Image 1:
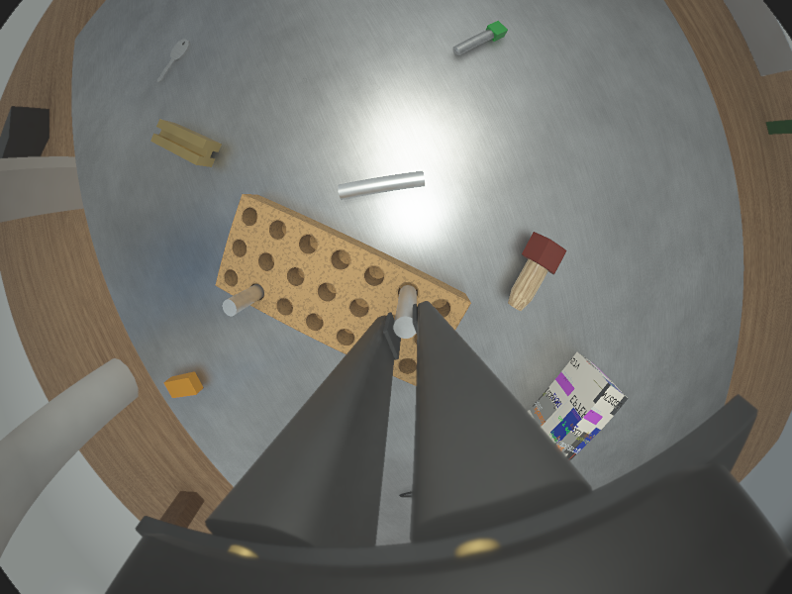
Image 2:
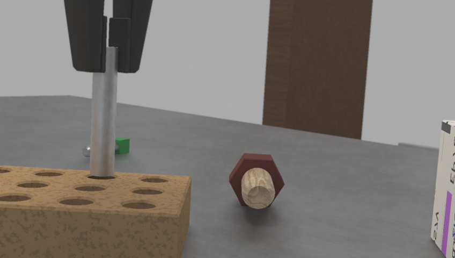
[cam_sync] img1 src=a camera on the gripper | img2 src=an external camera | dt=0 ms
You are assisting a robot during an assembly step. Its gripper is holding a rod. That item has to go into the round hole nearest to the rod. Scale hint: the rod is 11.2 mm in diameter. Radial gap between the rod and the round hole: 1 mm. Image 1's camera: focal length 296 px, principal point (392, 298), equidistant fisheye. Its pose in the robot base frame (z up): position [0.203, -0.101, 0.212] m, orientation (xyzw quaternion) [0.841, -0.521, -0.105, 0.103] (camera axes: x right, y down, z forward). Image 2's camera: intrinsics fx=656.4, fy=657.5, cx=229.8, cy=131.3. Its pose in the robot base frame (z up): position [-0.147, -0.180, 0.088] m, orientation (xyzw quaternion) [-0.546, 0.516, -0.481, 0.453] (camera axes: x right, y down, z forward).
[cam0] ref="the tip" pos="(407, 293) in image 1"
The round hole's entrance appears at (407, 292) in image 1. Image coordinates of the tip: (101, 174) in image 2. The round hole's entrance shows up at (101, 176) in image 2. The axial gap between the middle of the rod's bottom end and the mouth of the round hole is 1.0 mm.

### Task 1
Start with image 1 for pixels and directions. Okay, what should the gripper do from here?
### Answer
It's lined up and straight, so slide it straight in.
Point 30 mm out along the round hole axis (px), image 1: (406, 307)
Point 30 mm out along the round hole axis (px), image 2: (103, 112)
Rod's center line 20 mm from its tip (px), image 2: (103, 131)
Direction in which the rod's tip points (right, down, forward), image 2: [-0.06, 0.99, 0.13]
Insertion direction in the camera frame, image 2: [-0.06, 0.99, 0.13]
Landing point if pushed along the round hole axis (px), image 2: (101, 176)
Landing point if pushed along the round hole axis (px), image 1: (407, 293)
